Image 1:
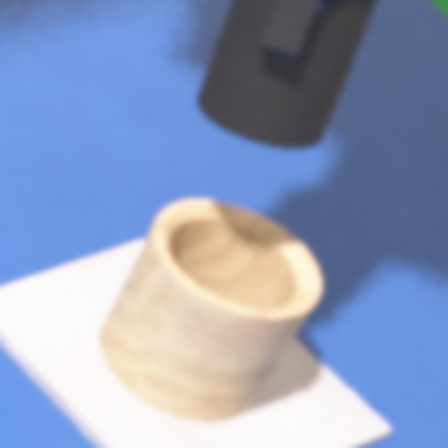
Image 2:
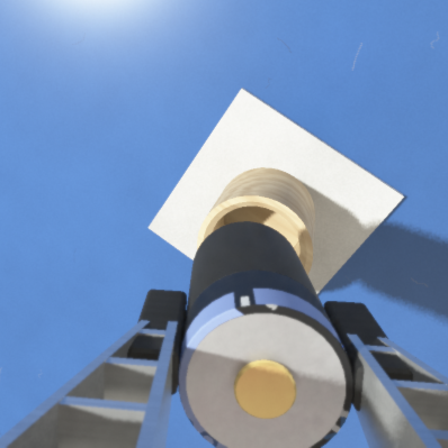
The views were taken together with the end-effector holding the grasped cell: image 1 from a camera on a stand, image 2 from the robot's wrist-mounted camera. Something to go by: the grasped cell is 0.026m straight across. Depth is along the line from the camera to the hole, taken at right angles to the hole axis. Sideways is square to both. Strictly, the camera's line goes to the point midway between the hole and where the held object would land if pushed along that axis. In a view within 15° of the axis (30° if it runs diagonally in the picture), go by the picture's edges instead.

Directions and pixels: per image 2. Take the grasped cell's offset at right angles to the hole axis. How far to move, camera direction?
9.6 mm away from the camera.

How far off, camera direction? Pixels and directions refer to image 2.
9.6 mm too close to the camera.

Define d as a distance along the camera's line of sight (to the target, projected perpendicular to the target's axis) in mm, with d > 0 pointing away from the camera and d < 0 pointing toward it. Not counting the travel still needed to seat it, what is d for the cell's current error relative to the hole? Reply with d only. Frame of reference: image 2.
-9.6

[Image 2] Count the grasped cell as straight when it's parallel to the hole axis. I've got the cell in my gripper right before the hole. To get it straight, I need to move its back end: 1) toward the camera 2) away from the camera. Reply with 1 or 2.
2

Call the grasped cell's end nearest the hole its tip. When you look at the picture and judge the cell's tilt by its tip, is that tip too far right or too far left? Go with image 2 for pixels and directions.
The tip is too far left.

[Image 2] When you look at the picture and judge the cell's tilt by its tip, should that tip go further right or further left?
The tip should go further right.
